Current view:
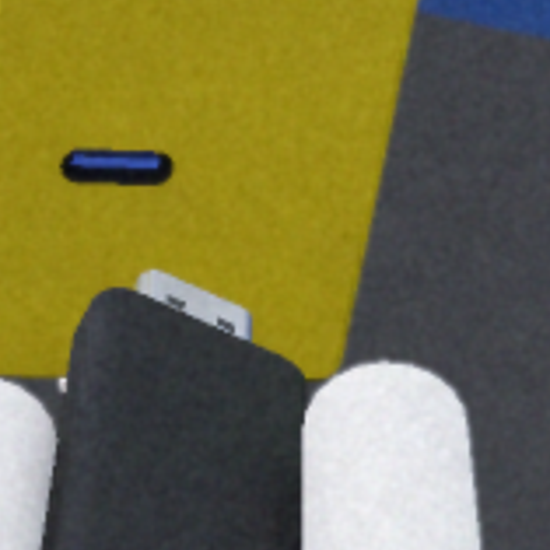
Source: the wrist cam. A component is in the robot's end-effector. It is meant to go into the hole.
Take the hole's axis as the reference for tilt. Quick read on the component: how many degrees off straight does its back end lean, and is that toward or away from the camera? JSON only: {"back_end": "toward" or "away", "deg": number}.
{"back_end": "toward", "deg": 6}
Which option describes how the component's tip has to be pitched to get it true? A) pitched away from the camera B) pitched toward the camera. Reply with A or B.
B
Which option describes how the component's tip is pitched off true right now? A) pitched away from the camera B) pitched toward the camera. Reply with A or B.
A
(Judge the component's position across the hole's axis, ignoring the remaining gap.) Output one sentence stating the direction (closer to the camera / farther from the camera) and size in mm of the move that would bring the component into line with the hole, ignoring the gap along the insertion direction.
Move it 3.7 mm farther from the camera.
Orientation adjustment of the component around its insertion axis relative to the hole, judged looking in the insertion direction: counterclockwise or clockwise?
counterclockwise
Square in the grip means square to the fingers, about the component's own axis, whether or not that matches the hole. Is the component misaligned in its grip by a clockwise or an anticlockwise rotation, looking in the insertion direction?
Clockwise
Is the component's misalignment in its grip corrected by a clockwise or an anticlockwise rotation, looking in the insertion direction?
Anticlockwise
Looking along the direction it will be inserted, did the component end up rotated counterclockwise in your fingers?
No
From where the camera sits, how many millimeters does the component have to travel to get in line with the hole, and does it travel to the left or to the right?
1.9 mm, to the left
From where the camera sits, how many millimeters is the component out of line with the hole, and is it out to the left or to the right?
1.9 mm, to the right
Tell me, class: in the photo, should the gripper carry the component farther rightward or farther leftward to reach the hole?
It should carry it farther leftward.
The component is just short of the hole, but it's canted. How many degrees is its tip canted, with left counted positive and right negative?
-12°
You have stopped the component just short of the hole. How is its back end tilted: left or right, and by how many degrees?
Left, 12°
